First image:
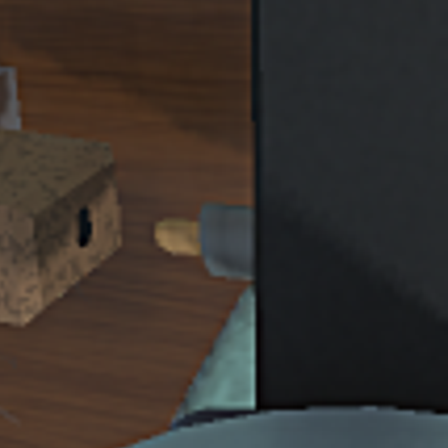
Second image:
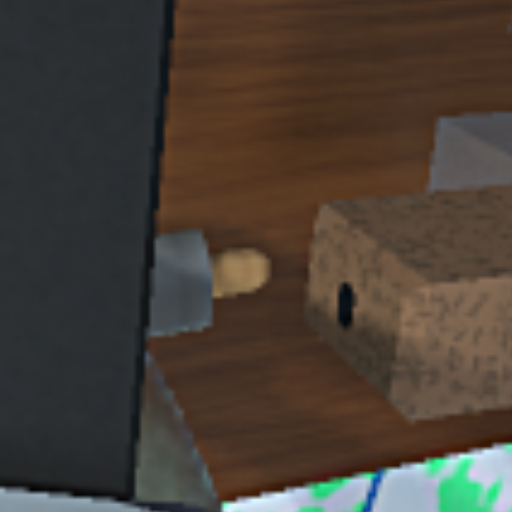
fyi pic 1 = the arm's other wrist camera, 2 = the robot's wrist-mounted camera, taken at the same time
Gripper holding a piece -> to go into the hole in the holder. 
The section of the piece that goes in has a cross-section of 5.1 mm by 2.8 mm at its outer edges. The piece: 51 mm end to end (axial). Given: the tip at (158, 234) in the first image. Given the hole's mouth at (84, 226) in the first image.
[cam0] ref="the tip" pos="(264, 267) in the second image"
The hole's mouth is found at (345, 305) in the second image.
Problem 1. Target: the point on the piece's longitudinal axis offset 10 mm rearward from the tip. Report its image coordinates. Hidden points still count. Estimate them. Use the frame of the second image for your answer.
(187, 280)
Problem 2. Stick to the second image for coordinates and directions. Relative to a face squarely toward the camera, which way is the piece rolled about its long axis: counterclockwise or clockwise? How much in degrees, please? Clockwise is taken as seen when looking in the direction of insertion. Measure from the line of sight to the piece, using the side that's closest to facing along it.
Hard to tell from this view: somewhere between 55 degrees clockwise and 4 degrees clockwise. A closer look or another angle would help.
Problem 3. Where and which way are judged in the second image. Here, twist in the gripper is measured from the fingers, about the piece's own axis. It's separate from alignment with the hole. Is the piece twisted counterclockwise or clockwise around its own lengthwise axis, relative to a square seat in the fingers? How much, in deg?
Can't tell exactly from this view: somewhere between 5 degrees clockwise and 24 degrees counterclockwise. A closer look or another angle would help.
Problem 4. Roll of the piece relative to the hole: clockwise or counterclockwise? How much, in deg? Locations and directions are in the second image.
Unclear from this view: probably between 9 degrees counterclockwise and 38 degrees counterclockwise. A closer look or another angle would help.
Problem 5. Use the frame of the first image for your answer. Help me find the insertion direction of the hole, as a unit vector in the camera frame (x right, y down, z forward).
[-0.96, -0.12, 0.26]
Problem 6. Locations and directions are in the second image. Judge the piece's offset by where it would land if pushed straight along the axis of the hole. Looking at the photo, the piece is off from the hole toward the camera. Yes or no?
No
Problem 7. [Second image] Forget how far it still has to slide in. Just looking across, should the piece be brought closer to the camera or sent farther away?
closer
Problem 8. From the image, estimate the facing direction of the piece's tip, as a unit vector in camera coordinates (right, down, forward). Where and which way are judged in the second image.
[0.96, -0.14, 0.24]
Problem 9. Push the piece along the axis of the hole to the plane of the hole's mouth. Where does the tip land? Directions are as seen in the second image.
(321, 261)
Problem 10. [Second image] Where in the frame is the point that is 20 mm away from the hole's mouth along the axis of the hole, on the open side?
(188, 324)
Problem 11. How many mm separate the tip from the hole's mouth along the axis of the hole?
7.6 mm
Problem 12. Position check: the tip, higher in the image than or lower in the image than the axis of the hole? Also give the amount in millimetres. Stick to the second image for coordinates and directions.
higher, 5.5 mm
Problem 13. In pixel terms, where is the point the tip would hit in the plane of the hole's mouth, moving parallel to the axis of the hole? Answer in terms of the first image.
(110, 226)
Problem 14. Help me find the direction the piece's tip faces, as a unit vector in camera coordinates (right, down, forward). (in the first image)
[-0.96, -0.07, 0.29]
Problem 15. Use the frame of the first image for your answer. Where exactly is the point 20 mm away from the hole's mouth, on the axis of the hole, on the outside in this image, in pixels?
(219, 248)
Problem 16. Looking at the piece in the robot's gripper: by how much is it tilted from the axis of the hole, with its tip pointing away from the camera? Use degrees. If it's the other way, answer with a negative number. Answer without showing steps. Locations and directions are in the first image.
+2
